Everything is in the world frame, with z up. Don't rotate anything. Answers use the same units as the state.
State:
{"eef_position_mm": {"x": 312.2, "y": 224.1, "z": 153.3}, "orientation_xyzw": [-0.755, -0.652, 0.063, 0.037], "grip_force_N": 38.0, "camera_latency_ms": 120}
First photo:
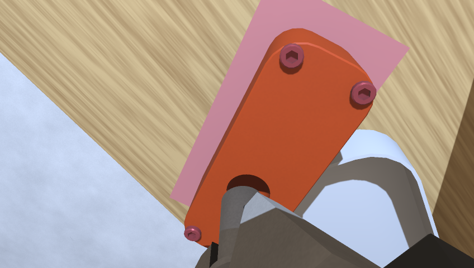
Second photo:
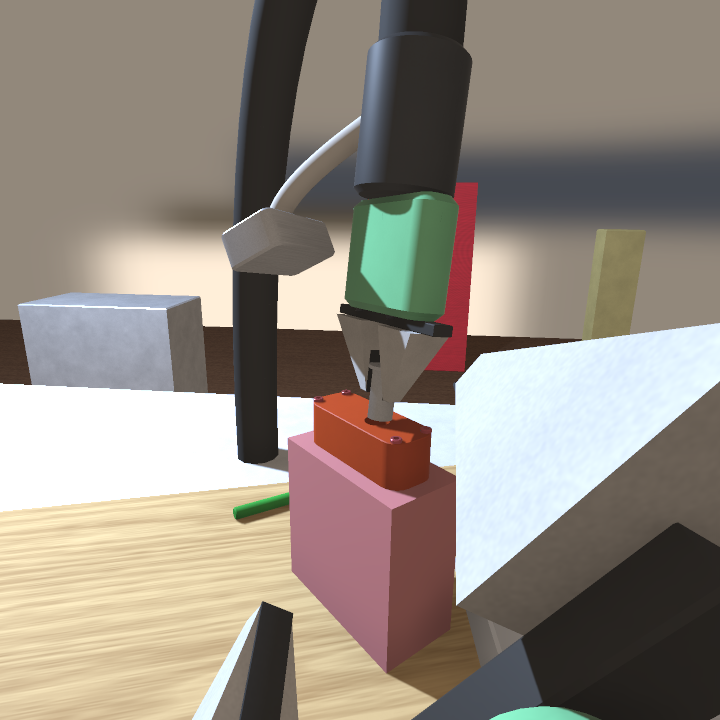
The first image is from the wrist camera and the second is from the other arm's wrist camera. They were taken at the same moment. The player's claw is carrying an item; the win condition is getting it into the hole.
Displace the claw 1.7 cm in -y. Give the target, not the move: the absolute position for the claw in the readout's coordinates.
{"x": 312.2, "y": 207.1, "z": 153.3}
